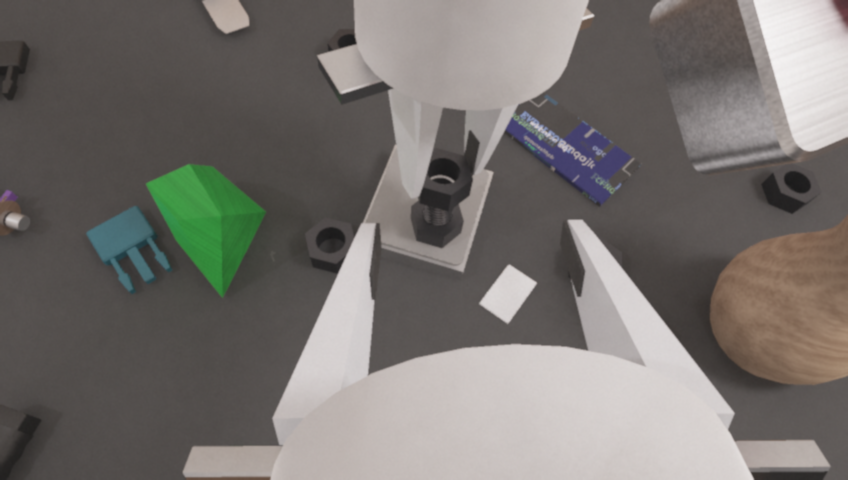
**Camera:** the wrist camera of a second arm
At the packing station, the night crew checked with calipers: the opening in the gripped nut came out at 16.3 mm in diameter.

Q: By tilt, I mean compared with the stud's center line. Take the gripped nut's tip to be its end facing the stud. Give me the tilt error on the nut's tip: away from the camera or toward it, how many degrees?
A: Toward the camera, 5°

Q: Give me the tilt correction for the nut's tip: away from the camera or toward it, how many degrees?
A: Away from the camera, 5°
